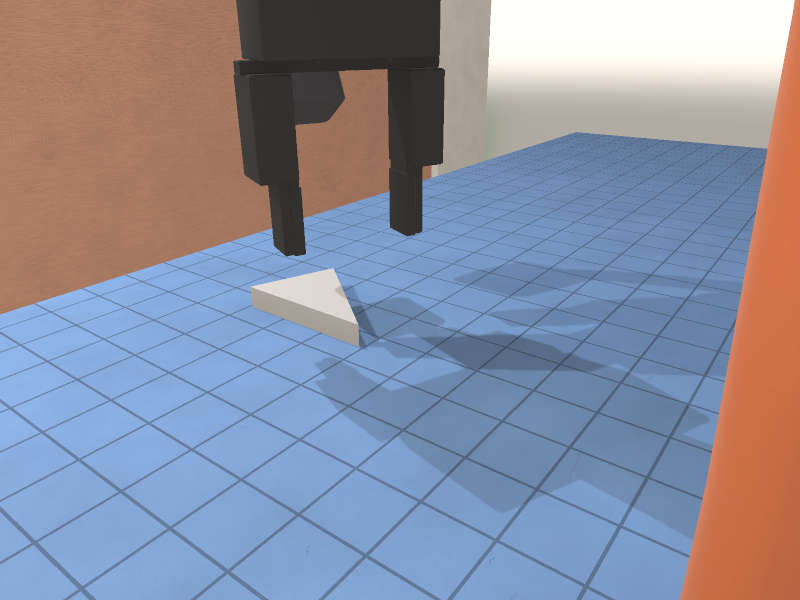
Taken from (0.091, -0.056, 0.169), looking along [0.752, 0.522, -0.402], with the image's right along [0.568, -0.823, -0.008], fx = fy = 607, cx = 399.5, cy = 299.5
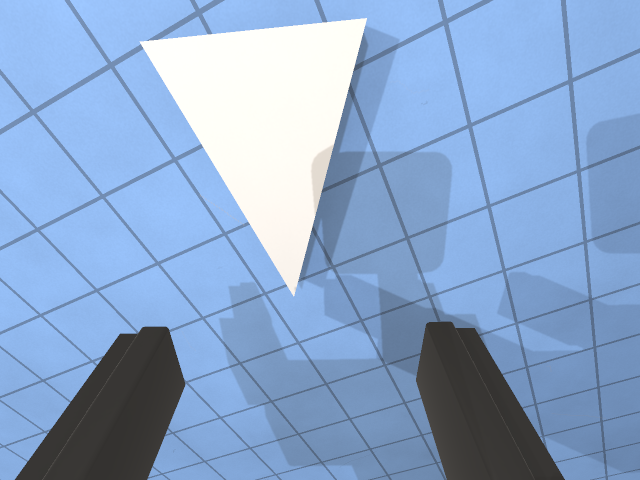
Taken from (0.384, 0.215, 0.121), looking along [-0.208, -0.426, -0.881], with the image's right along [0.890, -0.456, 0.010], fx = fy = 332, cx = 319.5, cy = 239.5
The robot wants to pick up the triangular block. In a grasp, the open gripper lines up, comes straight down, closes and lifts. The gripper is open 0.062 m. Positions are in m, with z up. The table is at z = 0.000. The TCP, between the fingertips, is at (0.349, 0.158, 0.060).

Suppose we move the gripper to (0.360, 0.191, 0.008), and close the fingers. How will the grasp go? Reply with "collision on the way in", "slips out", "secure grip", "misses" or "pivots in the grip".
secure grip

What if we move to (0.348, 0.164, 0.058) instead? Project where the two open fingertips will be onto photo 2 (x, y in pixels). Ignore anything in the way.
(162, 337) and (404, 333)
